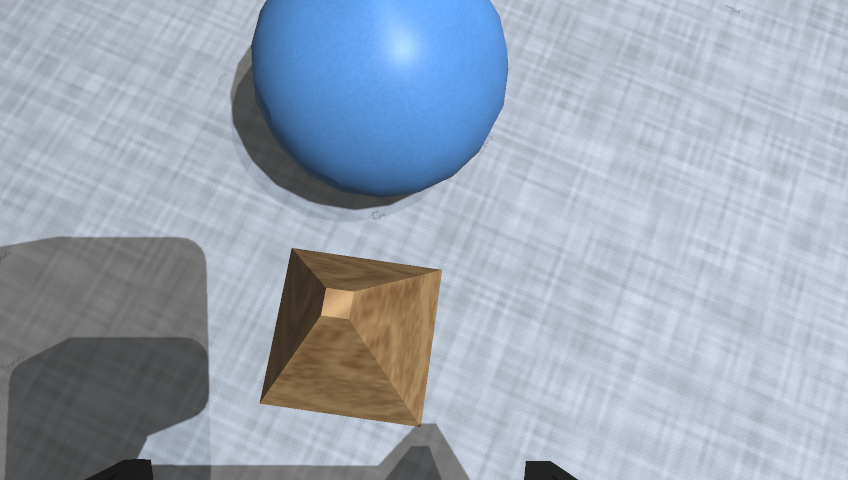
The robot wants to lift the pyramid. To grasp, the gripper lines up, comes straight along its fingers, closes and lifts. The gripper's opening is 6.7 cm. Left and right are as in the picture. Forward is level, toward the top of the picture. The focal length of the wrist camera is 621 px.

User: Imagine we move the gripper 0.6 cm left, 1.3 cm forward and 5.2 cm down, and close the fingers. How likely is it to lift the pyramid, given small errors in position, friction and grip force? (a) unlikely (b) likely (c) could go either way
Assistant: c

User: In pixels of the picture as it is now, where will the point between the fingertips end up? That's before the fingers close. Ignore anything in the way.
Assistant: [338, 402]

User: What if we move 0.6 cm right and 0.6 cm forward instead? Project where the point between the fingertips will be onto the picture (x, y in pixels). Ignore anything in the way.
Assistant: [375, 433]

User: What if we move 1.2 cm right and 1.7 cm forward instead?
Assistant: [406, 374]

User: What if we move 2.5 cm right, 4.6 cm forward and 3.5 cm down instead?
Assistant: [455, 269]
